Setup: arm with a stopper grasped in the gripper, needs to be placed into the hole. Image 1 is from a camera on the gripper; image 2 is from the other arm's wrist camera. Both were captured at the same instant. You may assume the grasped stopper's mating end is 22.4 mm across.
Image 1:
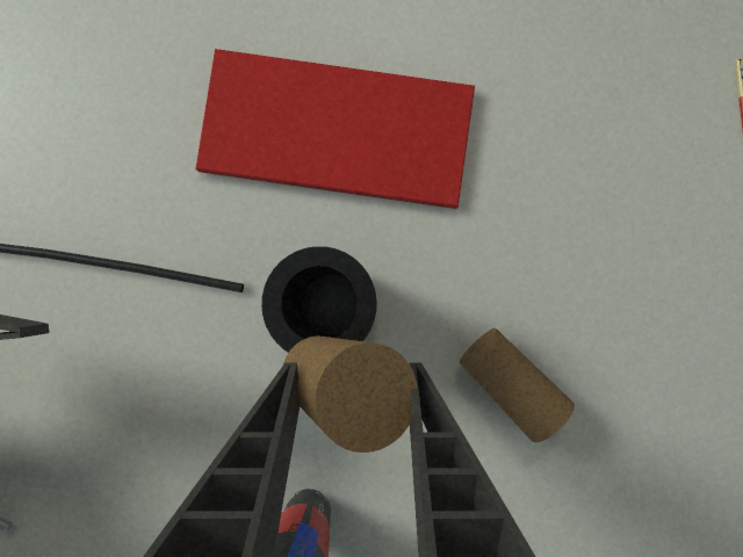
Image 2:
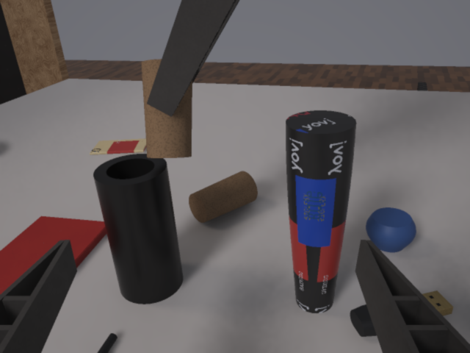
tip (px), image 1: (317, 371)
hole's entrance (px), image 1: (319, 303)
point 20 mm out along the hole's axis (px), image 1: (310, 303)
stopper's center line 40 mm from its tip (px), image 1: (362, 394)
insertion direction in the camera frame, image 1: [0.00, 0.04, 1.00]
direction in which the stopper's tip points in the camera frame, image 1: [-0.36, 0.03, 0.93]
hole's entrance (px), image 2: (130, 168)
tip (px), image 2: (169, 156)
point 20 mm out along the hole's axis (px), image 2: (123, 129)
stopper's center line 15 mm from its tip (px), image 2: (168, 125)
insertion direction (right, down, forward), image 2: [0.06, 0.89, 0.45]
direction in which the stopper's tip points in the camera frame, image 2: [0.01, 0.99, 0.10]
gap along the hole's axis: 5.7 mm
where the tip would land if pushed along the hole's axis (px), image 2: (170, 167)
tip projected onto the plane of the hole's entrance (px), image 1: (319, 369)
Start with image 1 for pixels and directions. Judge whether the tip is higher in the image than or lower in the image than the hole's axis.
lower
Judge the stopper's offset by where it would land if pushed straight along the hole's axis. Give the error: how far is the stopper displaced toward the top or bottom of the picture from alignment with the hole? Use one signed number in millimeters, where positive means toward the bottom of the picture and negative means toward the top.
+20.1 mm
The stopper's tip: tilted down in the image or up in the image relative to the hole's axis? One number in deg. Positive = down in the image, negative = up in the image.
-1
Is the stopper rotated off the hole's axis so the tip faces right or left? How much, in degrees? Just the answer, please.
left, 21 degrees
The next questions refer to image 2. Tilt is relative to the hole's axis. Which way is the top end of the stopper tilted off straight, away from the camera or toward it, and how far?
Away from the camera, 20 degrees
